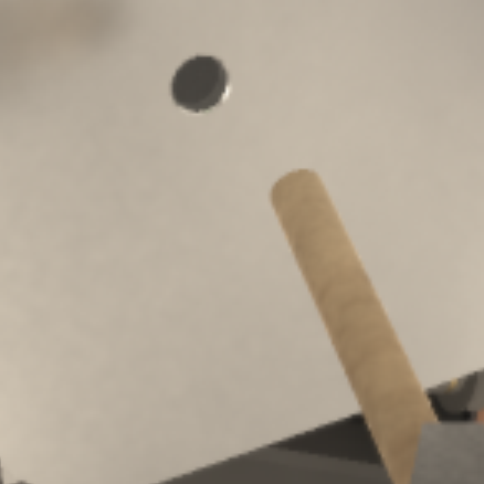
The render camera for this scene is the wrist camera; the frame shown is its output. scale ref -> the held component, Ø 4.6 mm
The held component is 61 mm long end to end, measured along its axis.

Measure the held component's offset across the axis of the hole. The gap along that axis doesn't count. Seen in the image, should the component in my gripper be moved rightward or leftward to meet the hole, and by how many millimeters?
Rightward, 1.7 mm
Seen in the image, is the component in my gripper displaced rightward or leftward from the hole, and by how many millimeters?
Leftward, 1.7 mm
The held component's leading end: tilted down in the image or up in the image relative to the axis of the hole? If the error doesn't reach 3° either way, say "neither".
up
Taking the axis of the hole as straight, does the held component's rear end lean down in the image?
yes
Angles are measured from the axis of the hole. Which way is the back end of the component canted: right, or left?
It's canted left.
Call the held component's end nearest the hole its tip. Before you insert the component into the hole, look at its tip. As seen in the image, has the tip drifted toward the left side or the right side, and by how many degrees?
The right side, 5 degrees
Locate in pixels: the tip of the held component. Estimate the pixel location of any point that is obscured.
(296, 191)
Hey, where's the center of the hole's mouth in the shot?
(201, 84)
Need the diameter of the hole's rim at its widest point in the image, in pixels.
59 px
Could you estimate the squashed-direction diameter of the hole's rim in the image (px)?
51 px
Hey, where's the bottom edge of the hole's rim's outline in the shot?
(202, 112)
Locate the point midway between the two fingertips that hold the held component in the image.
(454, 474)
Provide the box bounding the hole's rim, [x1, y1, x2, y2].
[173, 57, 228, 112]
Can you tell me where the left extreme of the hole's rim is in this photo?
(173, 89)
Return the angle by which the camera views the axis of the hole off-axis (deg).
28°
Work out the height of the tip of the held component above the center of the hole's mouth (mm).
27.3 mm
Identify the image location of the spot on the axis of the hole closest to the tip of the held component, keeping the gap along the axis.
(315, 185)
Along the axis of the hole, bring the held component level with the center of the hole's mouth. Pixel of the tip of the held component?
(184, 89)
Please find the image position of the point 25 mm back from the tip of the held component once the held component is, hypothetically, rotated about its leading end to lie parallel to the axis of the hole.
(437, 320)
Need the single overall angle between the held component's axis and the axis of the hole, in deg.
19°
